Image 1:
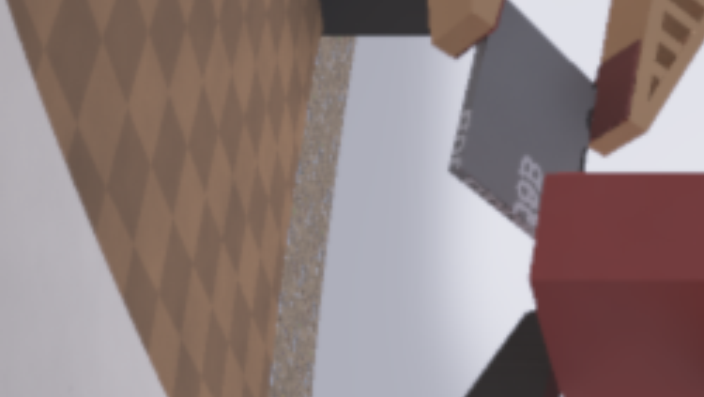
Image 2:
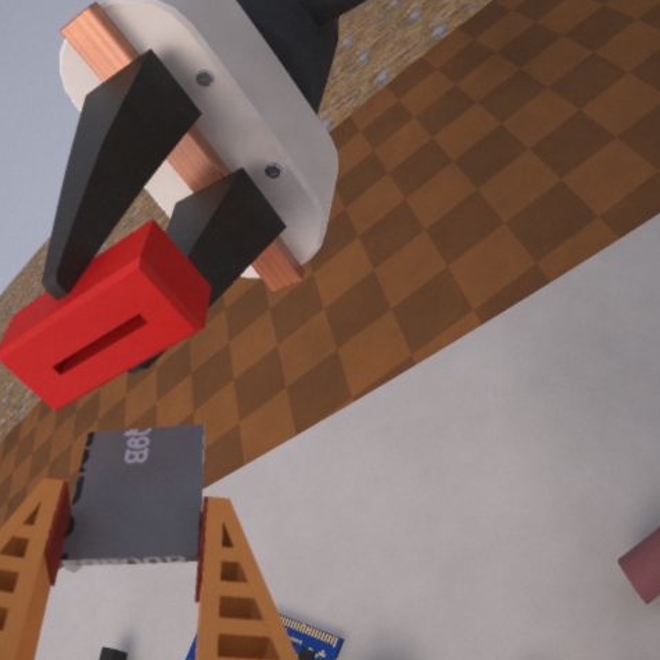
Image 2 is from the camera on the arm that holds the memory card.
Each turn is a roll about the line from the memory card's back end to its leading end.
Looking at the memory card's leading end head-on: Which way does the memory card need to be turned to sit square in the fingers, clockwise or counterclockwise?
Counterclockwise
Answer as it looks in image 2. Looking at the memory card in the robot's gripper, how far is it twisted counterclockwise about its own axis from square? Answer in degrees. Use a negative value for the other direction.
12.3
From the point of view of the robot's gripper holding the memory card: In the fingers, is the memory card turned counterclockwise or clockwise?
Counterclockwise
